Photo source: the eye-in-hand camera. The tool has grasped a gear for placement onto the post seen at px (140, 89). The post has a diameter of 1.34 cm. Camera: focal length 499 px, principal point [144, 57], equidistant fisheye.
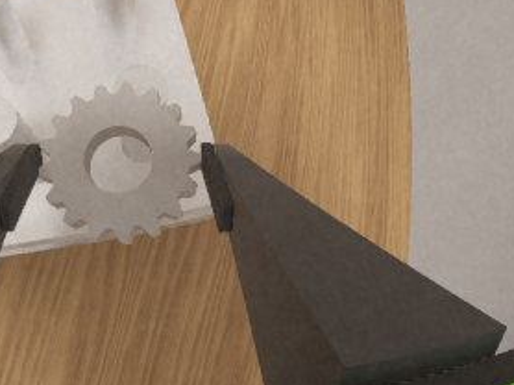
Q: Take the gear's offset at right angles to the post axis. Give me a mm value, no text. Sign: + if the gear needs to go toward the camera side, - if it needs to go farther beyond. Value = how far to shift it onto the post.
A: -19.5

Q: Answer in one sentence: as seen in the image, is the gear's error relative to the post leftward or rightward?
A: Its error is leftward.

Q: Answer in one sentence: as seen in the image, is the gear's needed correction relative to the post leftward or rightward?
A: Its needed correction is rightward.

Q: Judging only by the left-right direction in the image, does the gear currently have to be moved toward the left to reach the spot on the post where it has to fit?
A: No

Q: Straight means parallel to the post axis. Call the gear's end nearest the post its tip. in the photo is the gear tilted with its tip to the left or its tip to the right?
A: right

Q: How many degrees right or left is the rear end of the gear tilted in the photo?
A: 5° left.
